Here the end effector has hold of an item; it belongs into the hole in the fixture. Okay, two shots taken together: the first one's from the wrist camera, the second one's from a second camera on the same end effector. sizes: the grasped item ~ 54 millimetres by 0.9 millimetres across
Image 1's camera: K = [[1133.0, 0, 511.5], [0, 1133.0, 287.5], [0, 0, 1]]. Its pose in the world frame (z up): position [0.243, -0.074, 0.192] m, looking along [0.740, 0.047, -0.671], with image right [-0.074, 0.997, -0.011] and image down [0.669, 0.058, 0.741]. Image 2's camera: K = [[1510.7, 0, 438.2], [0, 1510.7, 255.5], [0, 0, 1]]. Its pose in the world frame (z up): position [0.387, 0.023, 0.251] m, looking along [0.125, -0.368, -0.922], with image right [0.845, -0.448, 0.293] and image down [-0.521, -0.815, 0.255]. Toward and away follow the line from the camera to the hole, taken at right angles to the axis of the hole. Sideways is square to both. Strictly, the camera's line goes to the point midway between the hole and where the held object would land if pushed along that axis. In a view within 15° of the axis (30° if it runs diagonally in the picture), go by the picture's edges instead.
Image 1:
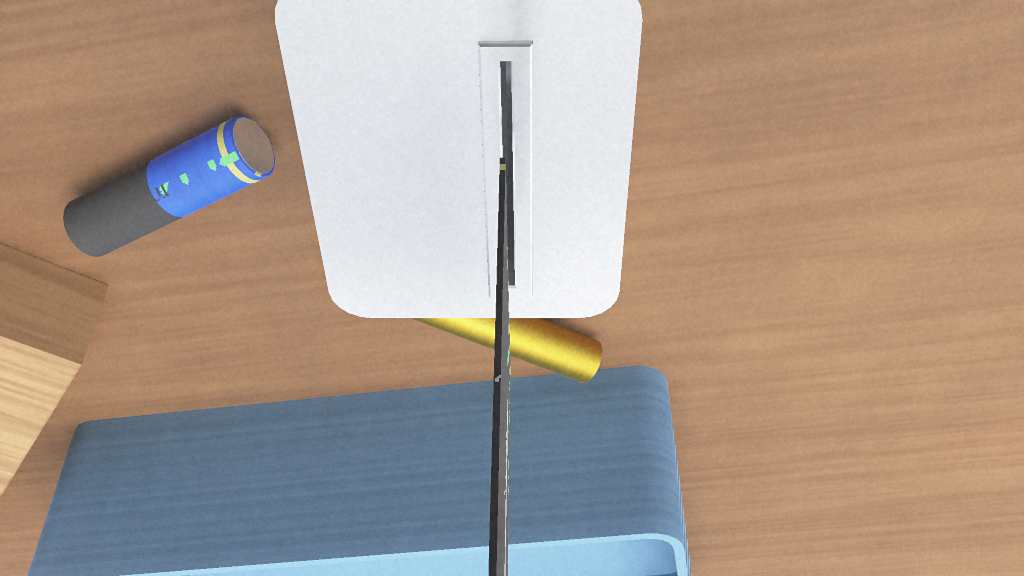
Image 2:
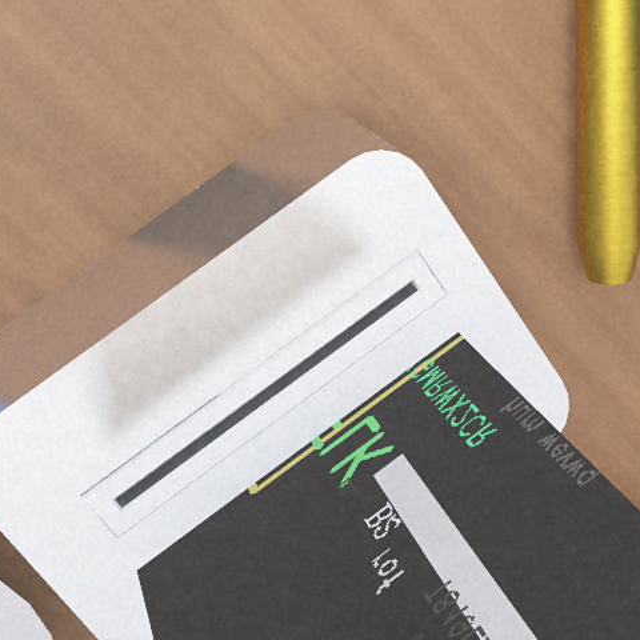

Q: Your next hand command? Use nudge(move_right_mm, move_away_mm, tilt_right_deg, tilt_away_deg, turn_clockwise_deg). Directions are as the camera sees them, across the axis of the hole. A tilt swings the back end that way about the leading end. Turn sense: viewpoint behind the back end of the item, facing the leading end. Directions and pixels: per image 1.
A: nudge(0.1, 0.0, 0, 0, 0)

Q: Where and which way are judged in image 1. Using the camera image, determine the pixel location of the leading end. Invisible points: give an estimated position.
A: [505, 277]

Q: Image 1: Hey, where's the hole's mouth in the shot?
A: [508, 185]

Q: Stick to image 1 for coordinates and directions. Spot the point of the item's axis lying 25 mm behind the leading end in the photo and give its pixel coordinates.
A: [503, 396]

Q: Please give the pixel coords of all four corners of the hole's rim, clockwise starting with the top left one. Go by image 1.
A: [500, 65], [511, 65], [514, 285], [505, 285]

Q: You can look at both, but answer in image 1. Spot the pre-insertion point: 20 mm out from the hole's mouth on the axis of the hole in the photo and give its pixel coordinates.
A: [506, 265]

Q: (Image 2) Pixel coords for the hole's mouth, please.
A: [268, 394]

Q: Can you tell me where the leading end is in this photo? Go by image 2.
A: [300, 451]

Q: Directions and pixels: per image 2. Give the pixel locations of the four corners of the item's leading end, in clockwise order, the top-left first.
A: [144, 563], [449, 337], [452, 342], [148, 568]

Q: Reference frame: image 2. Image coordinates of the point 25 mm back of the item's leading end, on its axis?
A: [343, 528]

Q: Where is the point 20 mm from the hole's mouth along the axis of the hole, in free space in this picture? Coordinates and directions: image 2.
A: [296, 443]

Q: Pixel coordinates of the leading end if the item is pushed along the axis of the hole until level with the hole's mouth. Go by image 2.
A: [269, 395]

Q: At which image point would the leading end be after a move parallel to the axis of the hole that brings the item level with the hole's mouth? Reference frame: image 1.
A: [507, 185]
